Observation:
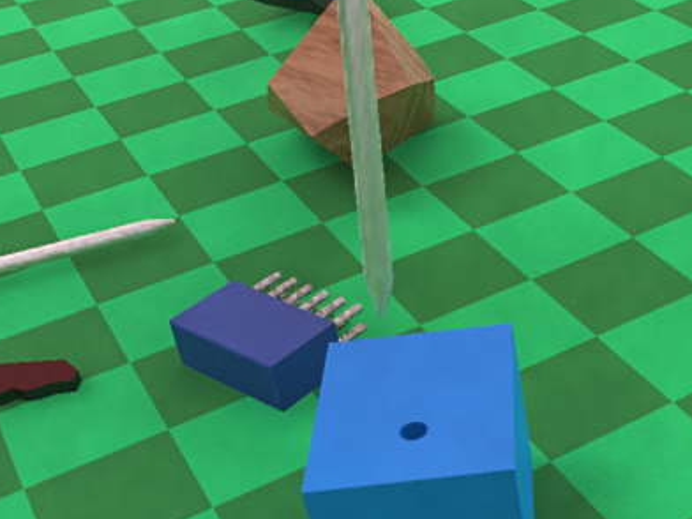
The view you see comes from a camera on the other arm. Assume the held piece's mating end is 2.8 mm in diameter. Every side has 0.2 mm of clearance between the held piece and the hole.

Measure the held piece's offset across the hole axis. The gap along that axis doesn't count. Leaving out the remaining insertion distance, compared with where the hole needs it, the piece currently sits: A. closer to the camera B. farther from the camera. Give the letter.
A
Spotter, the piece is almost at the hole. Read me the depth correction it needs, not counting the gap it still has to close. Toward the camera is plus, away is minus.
-1.3 mm
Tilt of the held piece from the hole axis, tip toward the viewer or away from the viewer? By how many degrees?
6° toward
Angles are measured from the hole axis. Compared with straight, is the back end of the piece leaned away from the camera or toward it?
Away from the camera
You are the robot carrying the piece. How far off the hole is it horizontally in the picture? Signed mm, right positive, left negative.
-0.7 mm
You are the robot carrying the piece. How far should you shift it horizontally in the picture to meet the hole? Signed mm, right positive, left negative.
+0.7 mm
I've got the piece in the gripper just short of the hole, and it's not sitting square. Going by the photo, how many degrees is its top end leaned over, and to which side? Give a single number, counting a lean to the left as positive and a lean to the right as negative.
-6°
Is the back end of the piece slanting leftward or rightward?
It slants rightward.
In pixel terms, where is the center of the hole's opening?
[413, 430]
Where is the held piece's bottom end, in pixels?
[382, 318]
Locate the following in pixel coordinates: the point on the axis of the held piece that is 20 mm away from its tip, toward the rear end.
[364, 132]
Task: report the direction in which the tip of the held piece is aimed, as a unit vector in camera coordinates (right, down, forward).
[0.00, 0.90, 0.44]
